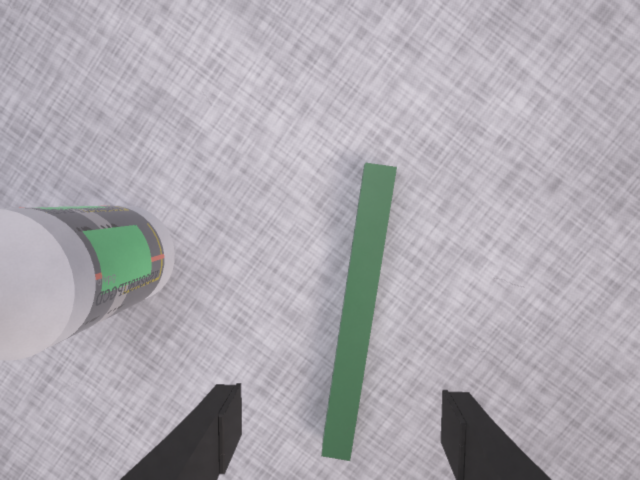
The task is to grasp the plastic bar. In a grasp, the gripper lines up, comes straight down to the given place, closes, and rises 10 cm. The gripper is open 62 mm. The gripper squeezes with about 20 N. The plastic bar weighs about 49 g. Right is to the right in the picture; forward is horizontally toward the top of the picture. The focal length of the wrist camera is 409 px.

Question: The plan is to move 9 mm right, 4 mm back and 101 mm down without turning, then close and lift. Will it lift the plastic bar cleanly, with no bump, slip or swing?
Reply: No.
